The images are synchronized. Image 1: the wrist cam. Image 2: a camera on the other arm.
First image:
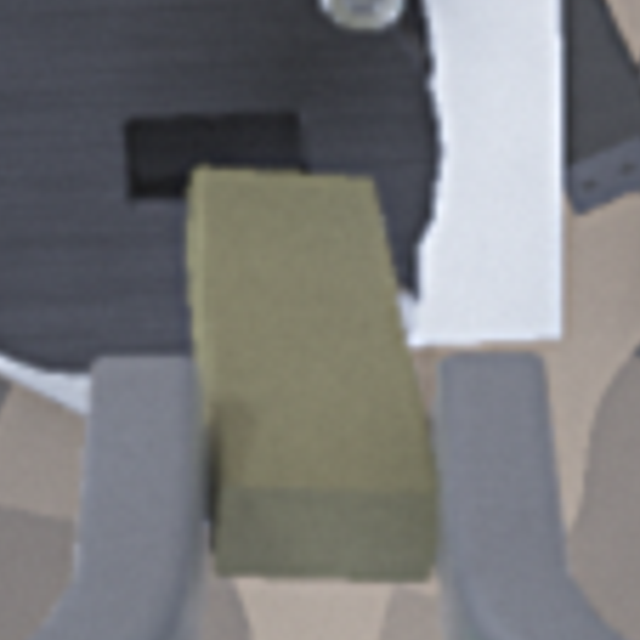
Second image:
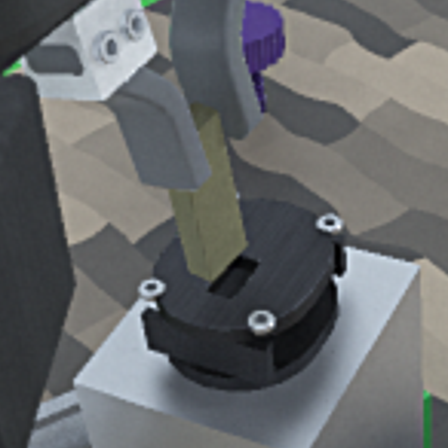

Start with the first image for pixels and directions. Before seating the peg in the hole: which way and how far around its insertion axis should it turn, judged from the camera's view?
counterclockwise 10°
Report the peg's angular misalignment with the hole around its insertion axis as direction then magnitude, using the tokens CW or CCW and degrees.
CW 10
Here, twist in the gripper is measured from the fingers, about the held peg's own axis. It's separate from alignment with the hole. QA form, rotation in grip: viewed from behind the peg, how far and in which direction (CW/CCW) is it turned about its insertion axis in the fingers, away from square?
7° CW
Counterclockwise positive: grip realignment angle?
+7°
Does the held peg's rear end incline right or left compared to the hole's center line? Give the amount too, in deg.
right, 5 deg
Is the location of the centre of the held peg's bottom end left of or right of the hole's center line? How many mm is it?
right, 5.1 mm
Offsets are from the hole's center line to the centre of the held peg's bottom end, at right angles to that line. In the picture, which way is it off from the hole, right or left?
right
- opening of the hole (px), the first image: [215, 159]
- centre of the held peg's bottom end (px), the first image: [279, 214]
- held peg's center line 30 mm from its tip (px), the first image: [316, 453]
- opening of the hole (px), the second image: [233, 275]
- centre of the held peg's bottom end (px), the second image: [218, 257]
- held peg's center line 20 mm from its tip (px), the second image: [202, 191]
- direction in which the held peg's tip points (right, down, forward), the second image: [0.08, 0.73, 0.68]
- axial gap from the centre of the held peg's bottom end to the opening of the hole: 9.5 mm
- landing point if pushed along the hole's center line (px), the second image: [223, 289]
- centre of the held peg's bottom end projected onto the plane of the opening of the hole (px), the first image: [281, 153]
